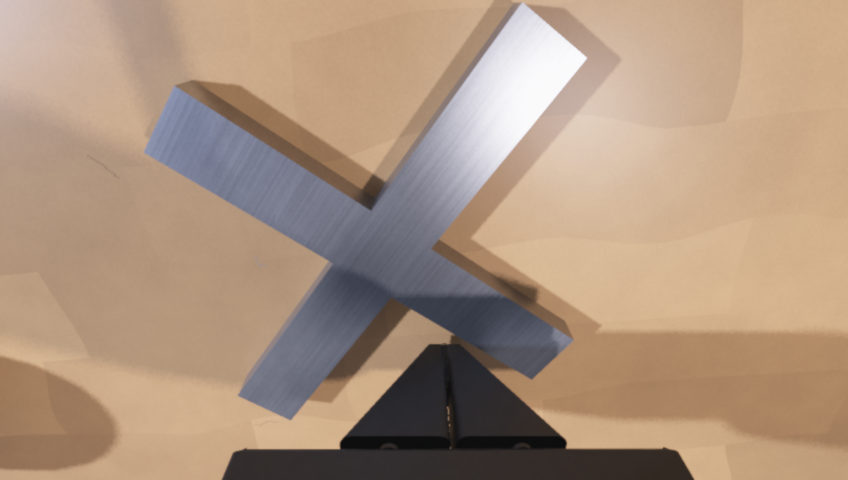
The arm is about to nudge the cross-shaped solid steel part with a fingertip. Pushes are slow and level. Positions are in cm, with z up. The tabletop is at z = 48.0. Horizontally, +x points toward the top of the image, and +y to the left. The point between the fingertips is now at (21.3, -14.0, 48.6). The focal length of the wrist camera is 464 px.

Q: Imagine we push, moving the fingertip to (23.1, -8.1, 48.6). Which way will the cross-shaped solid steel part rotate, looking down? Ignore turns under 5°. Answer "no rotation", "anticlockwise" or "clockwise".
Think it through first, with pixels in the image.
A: The push goes from (443, 355) to (279, 317).
In the image, it goes mostly left.
The center of mass is at (382, 248).
The push's line passes below the center of mass.
Pushing left, below the center of mass, turns it clockwise.
Answer: clockwise
